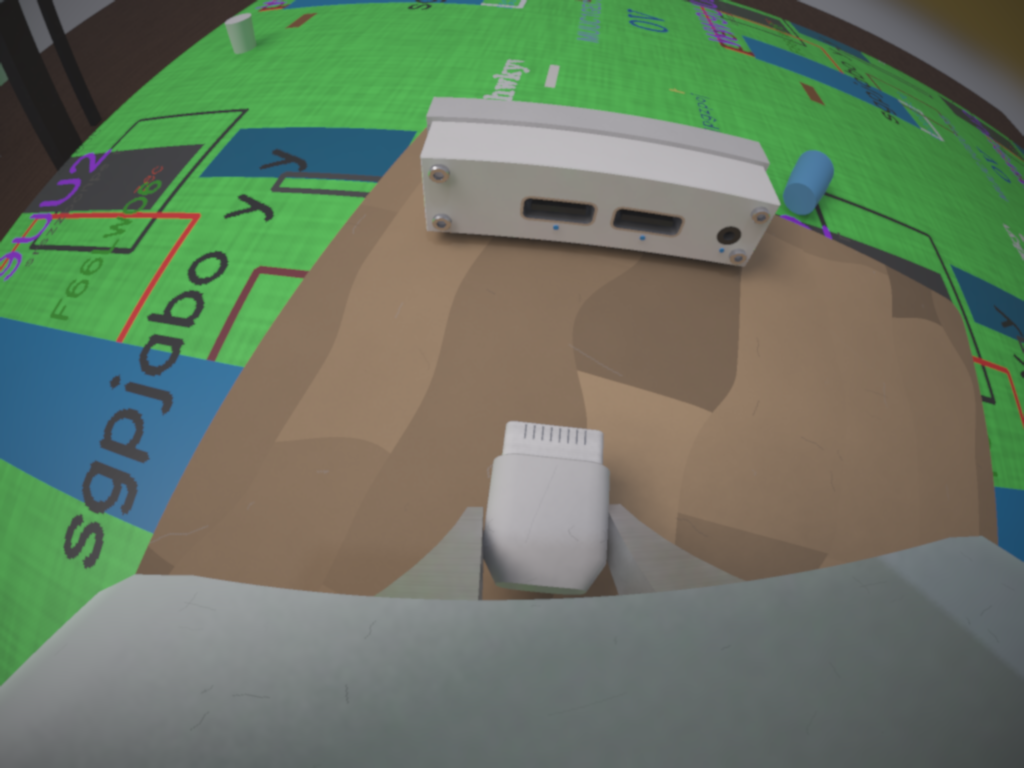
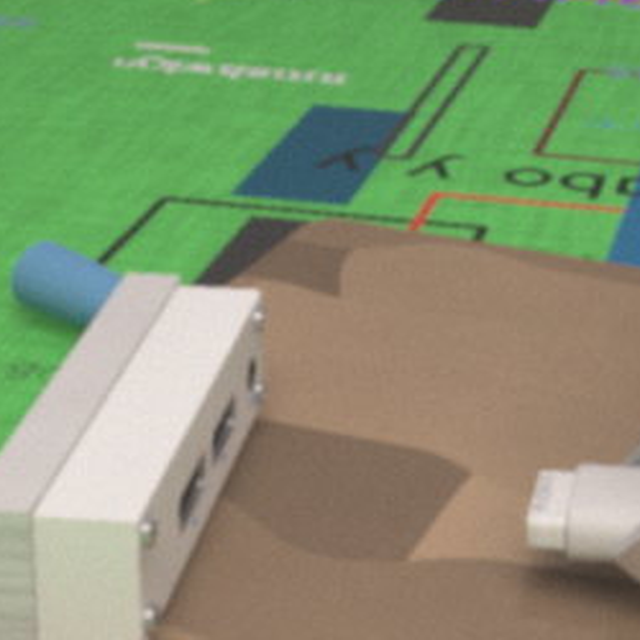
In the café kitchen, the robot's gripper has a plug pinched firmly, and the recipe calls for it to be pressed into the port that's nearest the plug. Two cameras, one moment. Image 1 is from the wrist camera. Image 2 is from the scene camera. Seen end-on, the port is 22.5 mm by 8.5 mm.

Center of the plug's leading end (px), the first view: (554, 433)
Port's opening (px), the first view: (558, 211)
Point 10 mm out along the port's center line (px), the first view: (558, 232)
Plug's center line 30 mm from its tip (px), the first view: (542, 564)
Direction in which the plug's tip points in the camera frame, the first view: [0.11, -0.85, 0.52]
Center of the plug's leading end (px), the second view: (534, 508)
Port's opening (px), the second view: (192, 492)
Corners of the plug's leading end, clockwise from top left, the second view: (541, 467), (541, 498), (527, 551), (526, 519)
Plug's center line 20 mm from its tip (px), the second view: (624, 513)
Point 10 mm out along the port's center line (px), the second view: (237, 494)
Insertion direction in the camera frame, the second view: [-1.00, -0.05, 0.03]
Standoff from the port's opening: 0.076 m
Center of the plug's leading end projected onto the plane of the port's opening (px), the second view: (191, 489)
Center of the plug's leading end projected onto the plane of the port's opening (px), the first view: (557, 208)
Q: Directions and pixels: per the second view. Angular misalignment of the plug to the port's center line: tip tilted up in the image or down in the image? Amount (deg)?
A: 0 degrees
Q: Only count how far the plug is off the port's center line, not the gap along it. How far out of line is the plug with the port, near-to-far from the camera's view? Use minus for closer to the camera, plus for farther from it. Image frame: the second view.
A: -1 mm
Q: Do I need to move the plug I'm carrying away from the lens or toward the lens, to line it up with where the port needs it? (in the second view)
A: I need to move it away from the lens.
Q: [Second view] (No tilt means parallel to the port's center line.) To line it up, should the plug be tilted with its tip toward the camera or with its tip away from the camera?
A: Tilt it 3° with its tip toward the camera.
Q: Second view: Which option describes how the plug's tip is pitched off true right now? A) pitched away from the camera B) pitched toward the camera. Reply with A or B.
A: A
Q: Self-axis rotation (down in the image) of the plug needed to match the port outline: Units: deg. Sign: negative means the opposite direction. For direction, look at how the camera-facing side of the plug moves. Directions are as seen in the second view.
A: -2
